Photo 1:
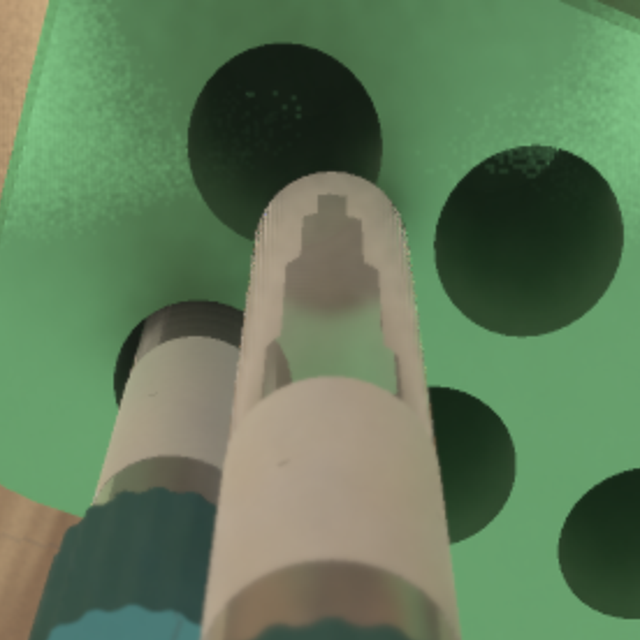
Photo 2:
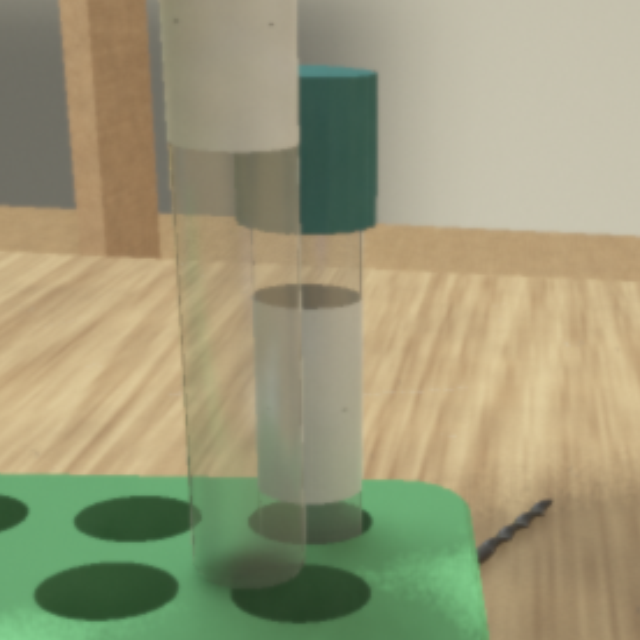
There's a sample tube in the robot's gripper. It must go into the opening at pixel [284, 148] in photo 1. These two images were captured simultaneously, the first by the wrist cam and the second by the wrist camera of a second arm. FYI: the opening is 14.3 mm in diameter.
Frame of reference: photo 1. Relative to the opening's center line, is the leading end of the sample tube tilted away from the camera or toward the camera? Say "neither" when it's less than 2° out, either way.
neither
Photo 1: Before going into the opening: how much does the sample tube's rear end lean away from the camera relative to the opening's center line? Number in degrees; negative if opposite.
-1
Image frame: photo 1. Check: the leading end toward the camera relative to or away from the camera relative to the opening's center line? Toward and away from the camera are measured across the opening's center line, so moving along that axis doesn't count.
Away
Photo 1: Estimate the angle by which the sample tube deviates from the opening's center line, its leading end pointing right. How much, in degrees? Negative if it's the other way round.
0
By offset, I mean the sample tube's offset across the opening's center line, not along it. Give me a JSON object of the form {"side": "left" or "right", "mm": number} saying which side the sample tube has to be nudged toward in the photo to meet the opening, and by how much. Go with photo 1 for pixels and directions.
{"side": "left", "mm": 4.0}
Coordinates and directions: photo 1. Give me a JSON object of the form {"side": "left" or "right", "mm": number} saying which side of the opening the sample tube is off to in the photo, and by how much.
{"side": "right", "mm": 4.0}
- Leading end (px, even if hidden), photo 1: (331, 249)
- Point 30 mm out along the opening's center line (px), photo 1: (267, 288)
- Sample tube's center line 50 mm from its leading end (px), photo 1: (331, 540)
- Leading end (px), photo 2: (249, 567)
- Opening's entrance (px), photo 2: (301, 592)
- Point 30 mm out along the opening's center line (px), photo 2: (296, 297)
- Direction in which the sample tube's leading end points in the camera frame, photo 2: [-0.04, 0.89, 0.46]
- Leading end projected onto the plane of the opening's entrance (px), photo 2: (249, 569)
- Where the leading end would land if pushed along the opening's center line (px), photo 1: (331, 248)
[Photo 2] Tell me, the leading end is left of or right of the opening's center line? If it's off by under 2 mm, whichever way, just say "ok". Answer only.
Left
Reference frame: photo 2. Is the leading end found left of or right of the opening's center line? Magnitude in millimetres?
Left, 5.2 mm
